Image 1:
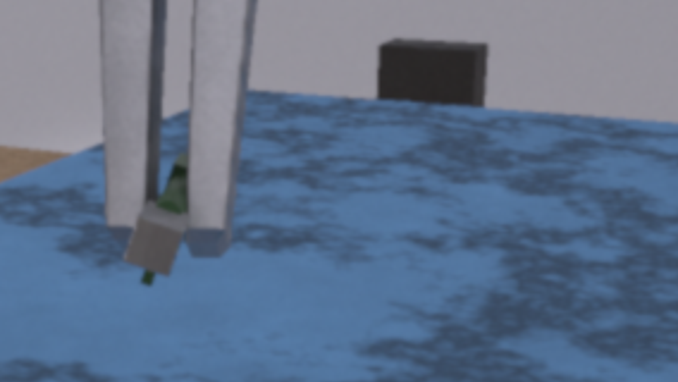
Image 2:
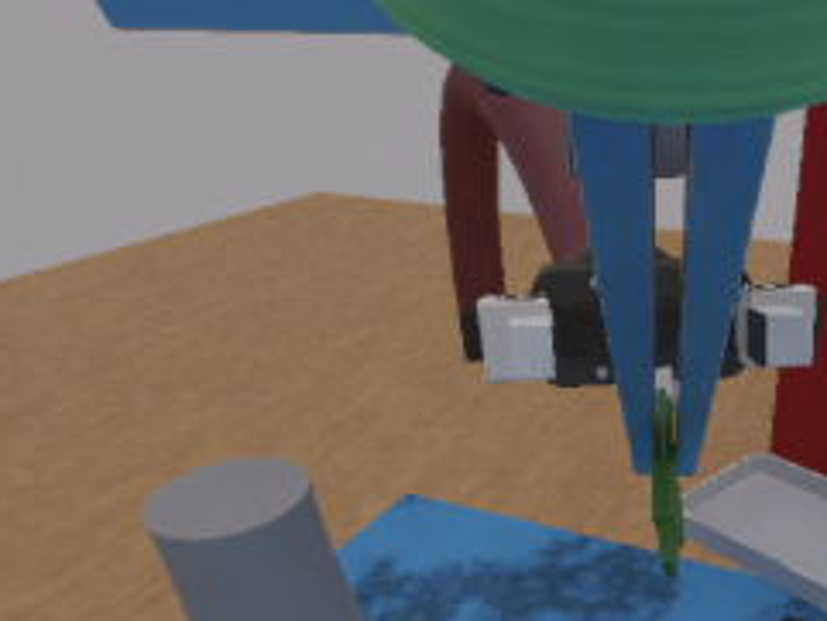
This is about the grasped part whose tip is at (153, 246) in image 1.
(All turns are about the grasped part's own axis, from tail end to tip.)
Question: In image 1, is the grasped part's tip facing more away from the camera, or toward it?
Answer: toward

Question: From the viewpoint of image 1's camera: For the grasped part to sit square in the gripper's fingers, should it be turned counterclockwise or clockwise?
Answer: counterclockwise

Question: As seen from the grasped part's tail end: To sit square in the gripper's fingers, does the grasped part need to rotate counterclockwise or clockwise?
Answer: clockwise

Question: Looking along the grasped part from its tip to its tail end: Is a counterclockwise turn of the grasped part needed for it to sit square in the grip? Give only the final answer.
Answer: yes
